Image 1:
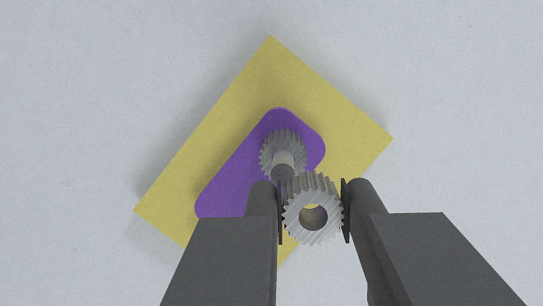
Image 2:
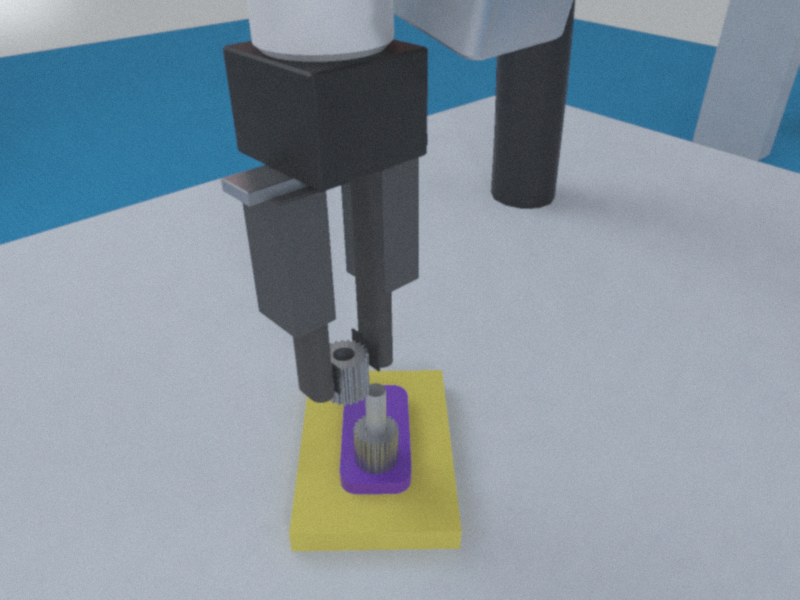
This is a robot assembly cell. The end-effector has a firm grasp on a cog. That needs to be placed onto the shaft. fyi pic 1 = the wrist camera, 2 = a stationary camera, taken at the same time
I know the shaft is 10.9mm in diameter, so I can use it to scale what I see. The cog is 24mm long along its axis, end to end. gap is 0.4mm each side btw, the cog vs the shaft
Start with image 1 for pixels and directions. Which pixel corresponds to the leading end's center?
[309, 196]
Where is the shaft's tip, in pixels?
[282, 175]
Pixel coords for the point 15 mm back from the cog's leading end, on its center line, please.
[311, 209]
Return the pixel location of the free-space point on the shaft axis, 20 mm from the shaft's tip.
[282, 189]
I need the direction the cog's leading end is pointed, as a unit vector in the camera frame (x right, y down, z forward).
[0.03, -0.25, 0.97]
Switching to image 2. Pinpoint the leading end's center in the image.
[346, 389]
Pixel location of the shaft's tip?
[375, 389]
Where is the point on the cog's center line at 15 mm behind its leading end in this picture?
[344, 367]
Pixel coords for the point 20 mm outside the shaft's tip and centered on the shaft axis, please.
[375, 360]
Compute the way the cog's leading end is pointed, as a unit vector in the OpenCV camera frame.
[0.01, 0.84, 0.55]
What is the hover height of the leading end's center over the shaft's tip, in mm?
0 mm
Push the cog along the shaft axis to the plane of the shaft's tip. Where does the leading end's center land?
[346, 390]
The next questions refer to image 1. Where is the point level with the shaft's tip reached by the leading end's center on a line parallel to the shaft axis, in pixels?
[309, 196]
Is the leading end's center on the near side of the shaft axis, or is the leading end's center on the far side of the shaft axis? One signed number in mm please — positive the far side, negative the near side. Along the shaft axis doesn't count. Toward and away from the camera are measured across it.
+11
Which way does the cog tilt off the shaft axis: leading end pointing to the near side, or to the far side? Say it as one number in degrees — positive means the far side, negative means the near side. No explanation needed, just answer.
-2
